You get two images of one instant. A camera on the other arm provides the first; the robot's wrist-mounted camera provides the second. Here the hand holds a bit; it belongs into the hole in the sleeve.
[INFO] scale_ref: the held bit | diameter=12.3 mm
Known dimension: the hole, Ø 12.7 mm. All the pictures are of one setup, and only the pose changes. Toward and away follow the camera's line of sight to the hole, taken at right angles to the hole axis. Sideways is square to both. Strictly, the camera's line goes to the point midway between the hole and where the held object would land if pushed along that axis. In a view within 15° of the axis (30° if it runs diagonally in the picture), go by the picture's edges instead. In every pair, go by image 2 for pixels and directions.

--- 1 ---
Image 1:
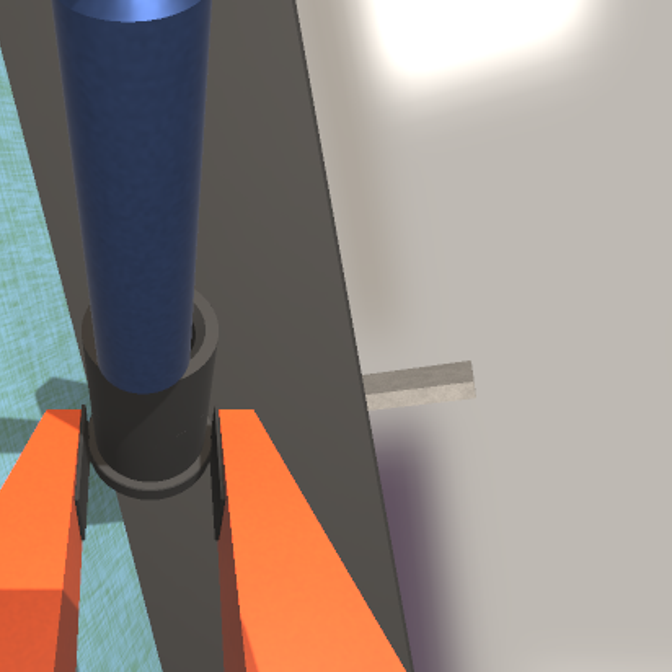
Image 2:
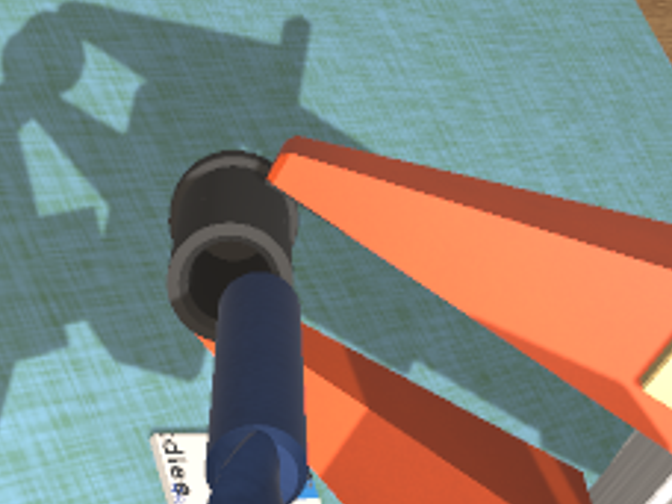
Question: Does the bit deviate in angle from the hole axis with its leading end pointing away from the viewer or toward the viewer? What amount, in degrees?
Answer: toward, 1 degree
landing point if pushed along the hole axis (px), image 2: (259, 307)

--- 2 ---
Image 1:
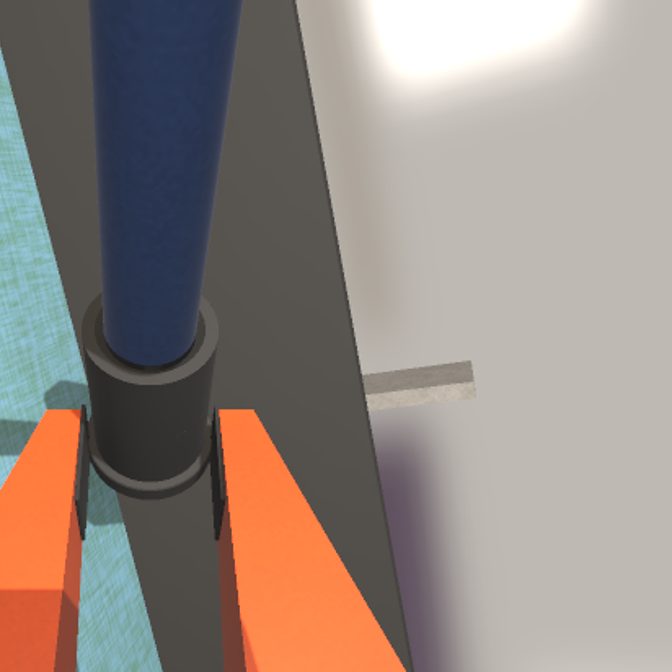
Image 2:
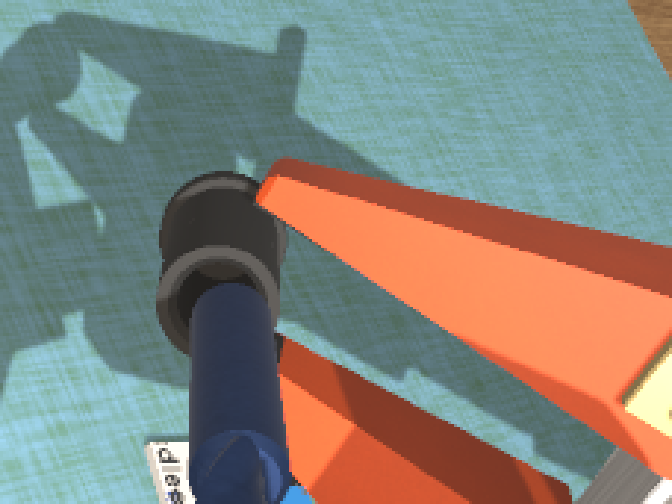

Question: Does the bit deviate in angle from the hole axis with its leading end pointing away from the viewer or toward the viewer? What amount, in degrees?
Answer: away, 1 degree
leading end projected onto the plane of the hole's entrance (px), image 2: (231, 313)

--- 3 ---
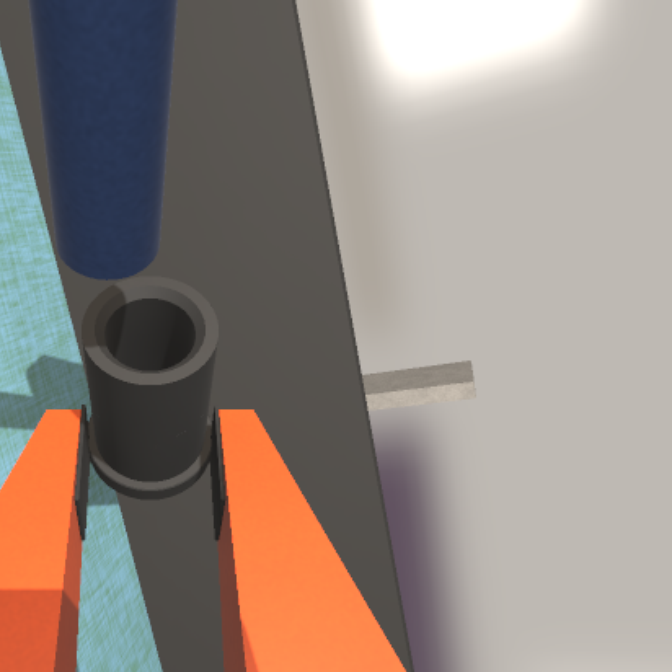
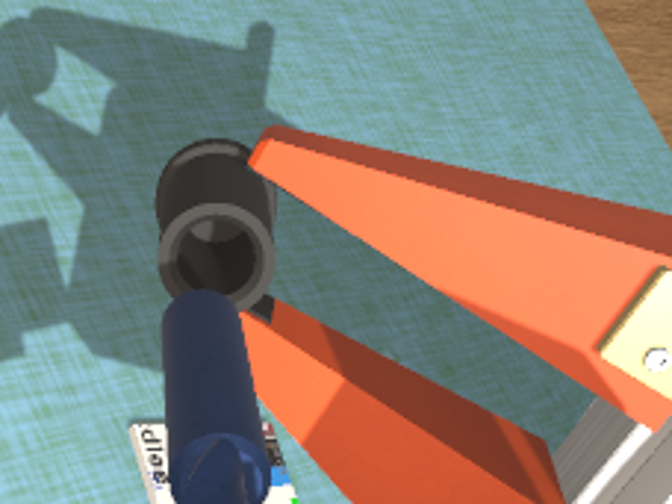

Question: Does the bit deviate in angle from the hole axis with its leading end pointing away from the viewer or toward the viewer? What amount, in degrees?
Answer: away, 1 degree
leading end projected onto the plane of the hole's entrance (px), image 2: (202, 287)

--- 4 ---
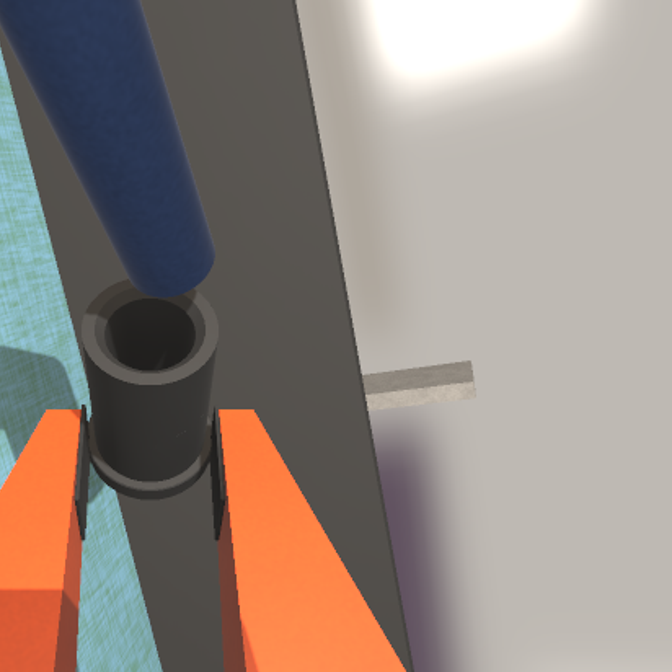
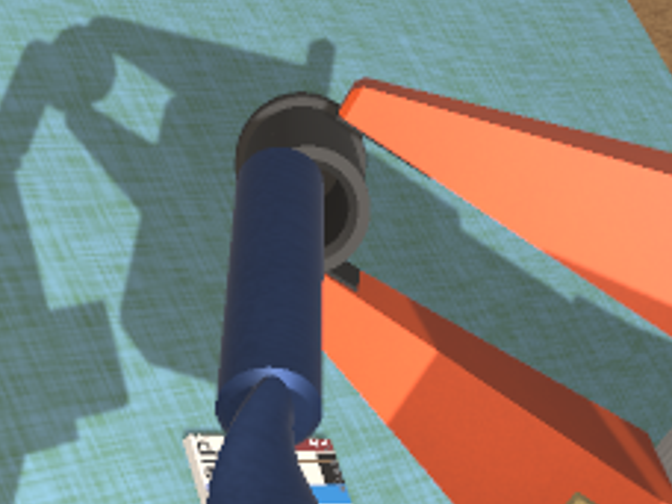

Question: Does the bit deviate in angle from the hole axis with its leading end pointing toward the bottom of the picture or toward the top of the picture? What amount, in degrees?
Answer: up, 16 degrees
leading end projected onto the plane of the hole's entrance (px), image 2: (279, 172)

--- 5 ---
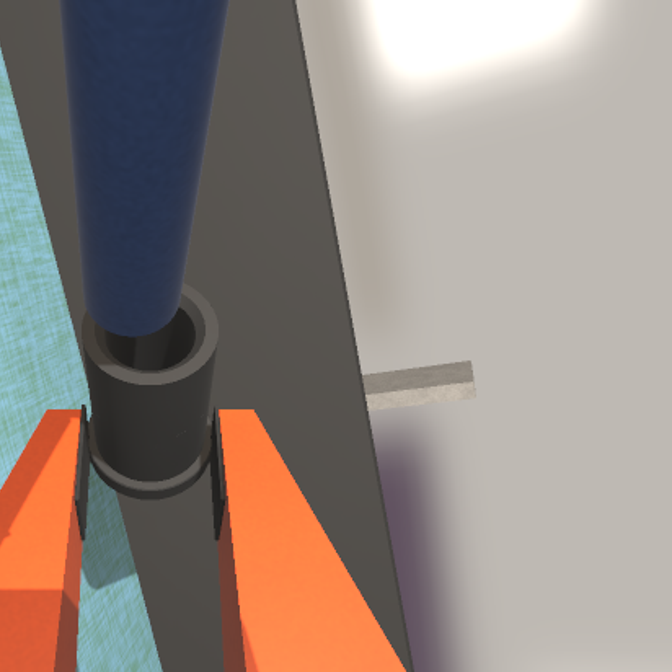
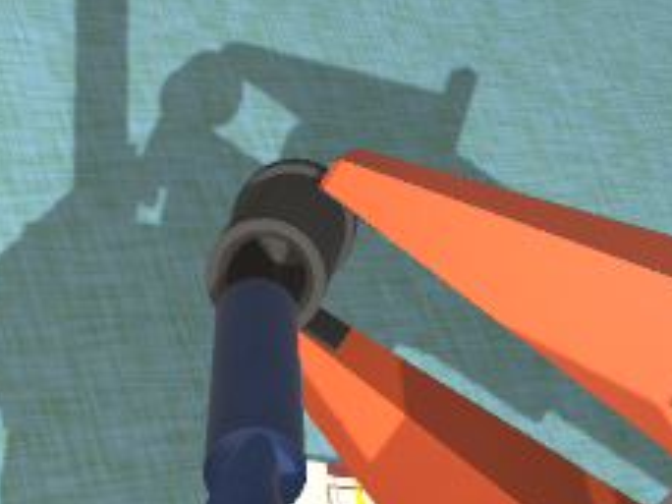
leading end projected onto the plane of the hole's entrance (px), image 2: (265, 296)

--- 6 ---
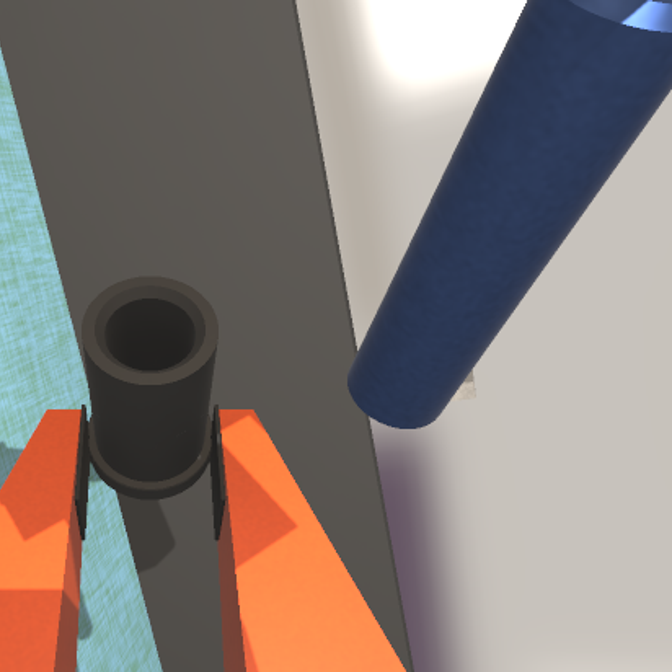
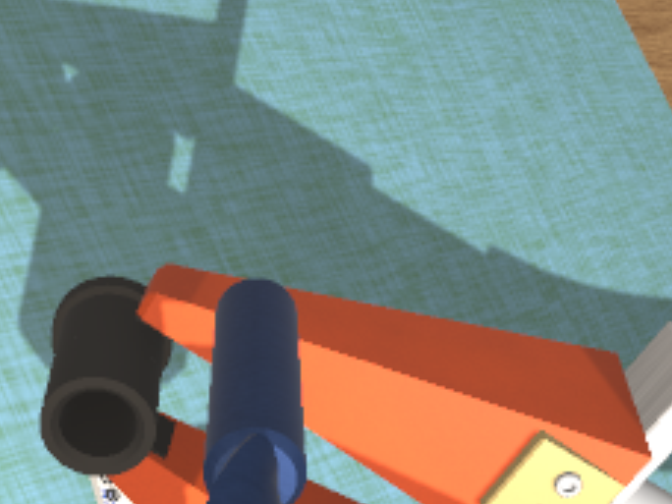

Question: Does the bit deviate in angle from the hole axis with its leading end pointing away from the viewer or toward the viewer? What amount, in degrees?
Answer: away, 5 degrees
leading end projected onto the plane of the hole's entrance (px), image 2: (256, 310)
